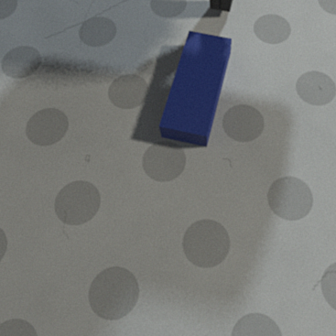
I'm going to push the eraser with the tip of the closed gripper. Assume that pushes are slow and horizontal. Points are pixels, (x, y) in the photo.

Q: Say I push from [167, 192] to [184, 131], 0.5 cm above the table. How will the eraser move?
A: It slides along with almost no turn.
